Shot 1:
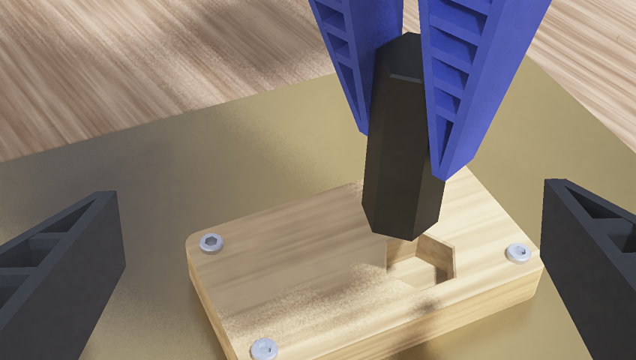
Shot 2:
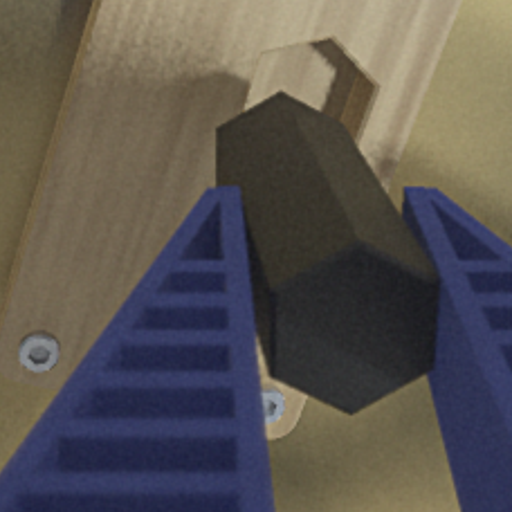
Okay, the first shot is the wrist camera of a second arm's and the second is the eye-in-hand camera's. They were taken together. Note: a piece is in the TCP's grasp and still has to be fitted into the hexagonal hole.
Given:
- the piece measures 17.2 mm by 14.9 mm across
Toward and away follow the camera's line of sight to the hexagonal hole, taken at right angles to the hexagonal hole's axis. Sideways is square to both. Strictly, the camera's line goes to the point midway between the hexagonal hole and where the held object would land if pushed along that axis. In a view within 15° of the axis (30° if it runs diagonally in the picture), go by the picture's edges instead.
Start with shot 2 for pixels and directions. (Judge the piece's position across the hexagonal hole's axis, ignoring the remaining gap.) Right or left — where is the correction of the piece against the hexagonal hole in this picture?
Right
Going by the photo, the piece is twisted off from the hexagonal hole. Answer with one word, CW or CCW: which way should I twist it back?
CW
